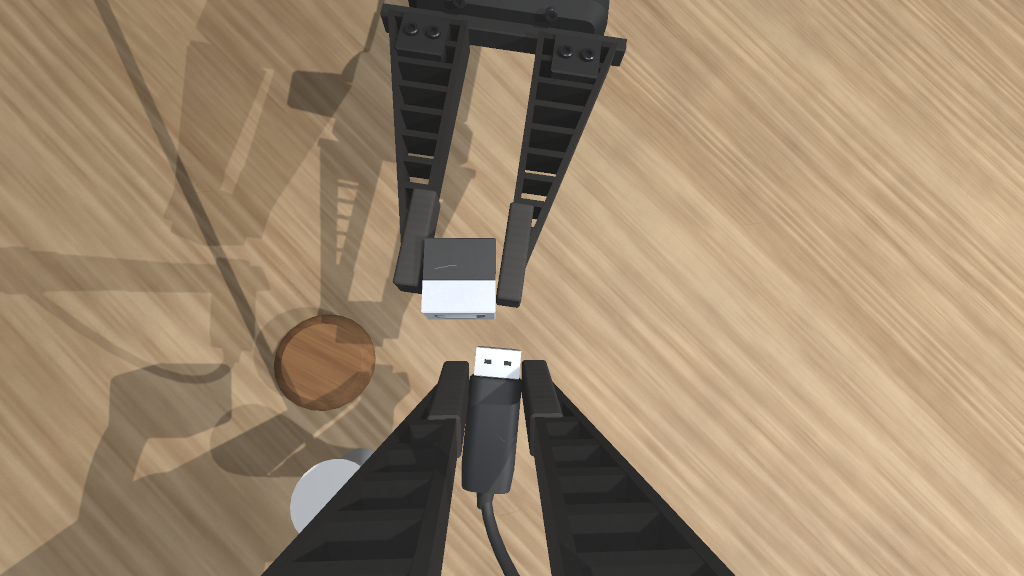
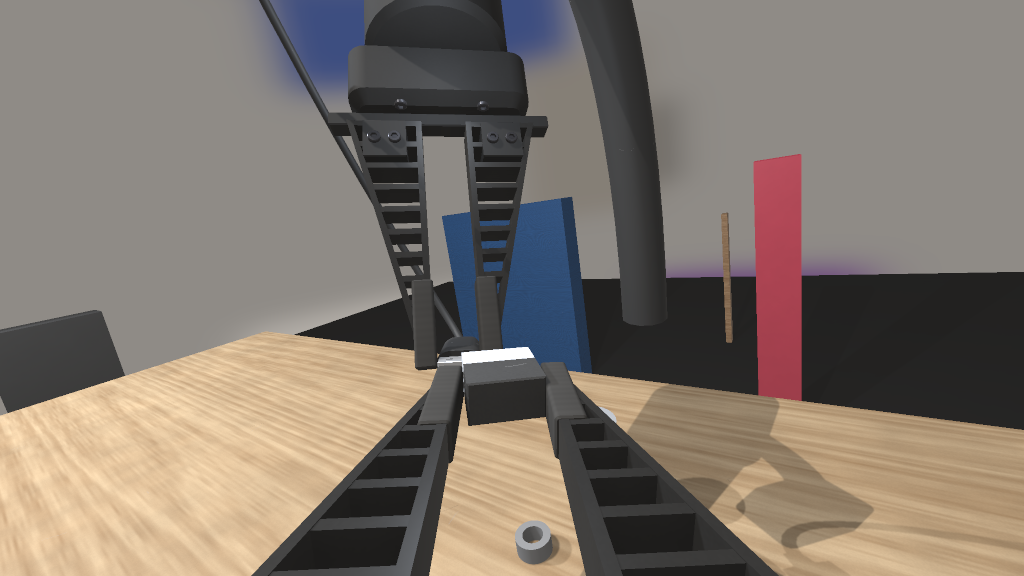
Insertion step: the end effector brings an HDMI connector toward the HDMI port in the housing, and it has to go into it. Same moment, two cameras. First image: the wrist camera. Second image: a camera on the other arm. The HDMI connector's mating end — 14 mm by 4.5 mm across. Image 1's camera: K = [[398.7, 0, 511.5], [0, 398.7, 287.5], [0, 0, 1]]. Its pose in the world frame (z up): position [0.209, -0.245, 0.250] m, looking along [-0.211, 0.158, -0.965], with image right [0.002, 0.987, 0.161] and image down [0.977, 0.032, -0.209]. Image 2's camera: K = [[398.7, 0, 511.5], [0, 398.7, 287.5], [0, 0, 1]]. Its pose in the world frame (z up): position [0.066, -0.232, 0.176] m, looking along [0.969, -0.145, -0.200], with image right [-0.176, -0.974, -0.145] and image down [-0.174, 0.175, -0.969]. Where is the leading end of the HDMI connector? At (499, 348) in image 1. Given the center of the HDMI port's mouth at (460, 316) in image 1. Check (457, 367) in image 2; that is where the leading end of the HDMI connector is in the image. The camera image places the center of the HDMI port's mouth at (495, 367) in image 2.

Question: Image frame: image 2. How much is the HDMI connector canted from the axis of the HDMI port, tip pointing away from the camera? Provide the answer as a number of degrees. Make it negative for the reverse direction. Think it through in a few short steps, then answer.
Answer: Tip at (457, 367)
30 mm back along its center line: (461, 351)
If it were straight, that would be at (454, 339)
The difference has a component of 12.8 px farther from the camera
At about 2.21 px/mm, that's 12.8 / 2.21 = 5.8 mm
Its back end leans asin(5.8 / 30) = 11° that way, so its tip points closer to the camera
Answer: -11
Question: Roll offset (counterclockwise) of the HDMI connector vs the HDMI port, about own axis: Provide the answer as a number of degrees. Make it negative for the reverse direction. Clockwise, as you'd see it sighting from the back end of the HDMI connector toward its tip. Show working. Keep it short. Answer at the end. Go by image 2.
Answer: Across its tip, its midline runs from (437, 368) to (477, 366)
Matched to the HDMI port, that would run from (437, 368) to (477, 366)
So it's rolled about 0°
Answer: 0
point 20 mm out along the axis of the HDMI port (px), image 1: (458, 381)
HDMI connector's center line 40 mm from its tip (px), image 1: (486, 477)
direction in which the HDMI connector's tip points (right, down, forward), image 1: [0.09, -0.99, 0.07]
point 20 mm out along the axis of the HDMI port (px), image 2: (488, 346)
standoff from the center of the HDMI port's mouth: 9.6 mm
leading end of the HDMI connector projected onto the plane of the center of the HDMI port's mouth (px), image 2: (459, 379)
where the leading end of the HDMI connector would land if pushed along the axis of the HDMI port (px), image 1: (499, 318)
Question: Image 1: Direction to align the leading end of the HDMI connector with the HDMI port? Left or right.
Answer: left
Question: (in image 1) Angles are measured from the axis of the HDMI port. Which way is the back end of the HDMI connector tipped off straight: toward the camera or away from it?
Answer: The back end is tipped away from the camera.
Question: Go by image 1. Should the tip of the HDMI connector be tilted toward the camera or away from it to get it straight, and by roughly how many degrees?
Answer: Away from the camera, 11°
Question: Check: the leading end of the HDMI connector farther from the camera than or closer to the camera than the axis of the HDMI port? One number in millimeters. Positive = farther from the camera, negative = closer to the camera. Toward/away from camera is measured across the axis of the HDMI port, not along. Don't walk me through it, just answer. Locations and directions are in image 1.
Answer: 2.6
